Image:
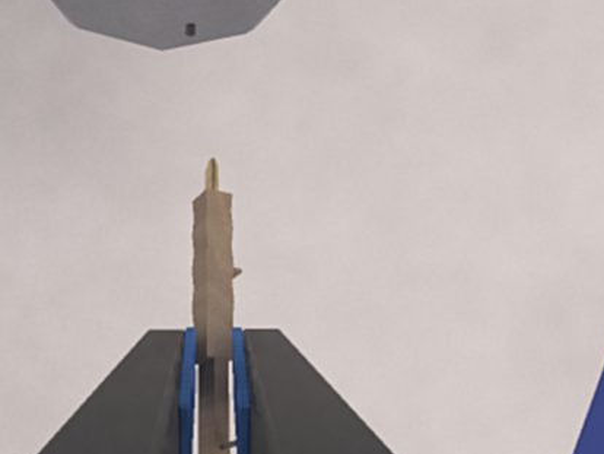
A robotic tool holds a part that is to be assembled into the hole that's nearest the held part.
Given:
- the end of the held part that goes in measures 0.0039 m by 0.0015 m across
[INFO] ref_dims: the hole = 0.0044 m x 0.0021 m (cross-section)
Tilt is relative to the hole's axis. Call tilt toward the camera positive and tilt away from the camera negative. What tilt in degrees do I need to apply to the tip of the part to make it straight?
+2°
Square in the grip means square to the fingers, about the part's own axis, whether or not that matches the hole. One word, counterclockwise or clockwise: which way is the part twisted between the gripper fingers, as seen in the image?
clockwise
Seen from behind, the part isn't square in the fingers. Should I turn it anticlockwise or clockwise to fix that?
anticlockwise
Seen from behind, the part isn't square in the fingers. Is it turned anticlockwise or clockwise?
clockwise
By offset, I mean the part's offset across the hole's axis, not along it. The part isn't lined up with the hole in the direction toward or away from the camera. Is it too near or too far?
Too far
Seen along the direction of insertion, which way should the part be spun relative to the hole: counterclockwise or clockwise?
It should be spun counterclockwise.
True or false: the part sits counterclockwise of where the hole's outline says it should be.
False.
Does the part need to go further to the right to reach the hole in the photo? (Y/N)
N
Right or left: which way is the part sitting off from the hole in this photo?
right
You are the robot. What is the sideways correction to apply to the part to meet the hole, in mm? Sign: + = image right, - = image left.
-3.9 mm
